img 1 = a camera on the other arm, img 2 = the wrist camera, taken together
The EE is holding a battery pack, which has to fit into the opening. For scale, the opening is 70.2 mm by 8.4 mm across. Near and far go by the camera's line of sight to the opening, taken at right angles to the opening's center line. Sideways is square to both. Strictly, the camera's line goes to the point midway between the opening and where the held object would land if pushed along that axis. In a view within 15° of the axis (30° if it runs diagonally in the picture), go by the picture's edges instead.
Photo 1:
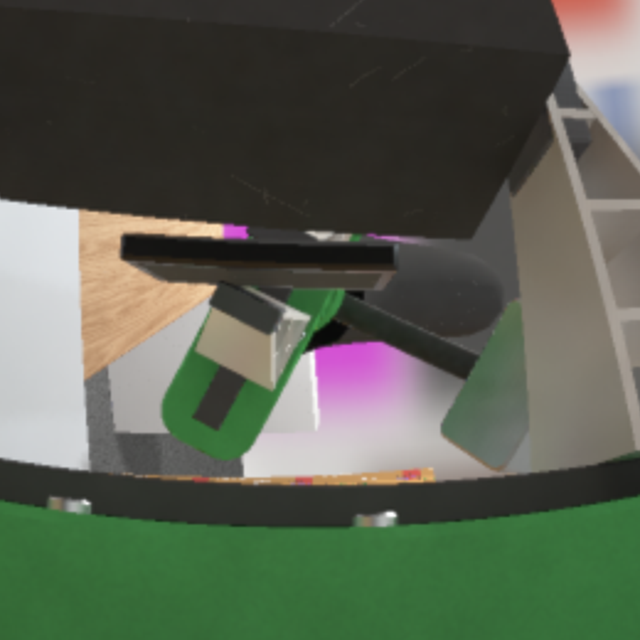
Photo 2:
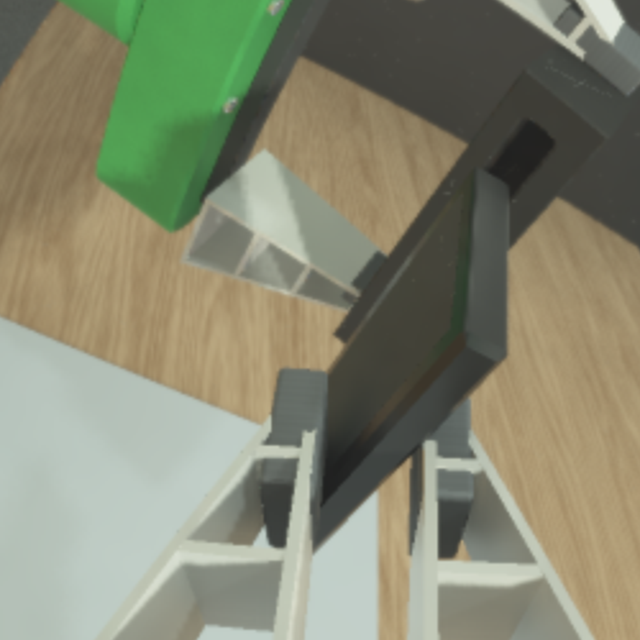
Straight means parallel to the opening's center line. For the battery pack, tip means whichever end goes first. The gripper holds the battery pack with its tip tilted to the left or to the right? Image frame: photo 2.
The tip is tilted to the left.
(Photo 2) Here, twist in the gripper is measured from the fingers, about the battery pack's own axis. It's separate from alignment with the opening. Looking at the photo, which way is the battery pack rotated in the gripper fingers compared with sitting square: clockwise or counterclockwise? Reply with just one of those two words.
clockwise
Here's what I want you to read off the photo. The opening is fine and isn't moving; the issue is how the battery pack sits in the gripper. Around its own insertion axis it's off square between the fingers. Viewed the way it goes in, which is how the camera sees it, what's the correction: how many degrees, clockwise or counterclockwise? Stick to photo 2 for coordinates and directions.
25 degrees counterclockwise
